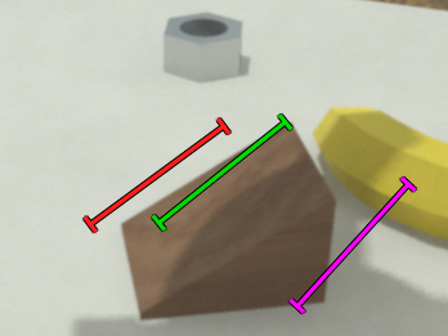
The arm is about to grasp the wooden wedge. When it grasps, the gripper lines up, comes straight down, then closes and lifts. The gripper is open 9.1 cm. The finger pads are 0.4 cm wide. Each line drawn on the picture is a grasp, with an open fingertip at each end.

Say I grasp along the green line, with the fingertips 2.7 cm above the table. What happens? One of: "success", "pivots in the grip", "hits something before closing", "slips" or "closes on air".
slips
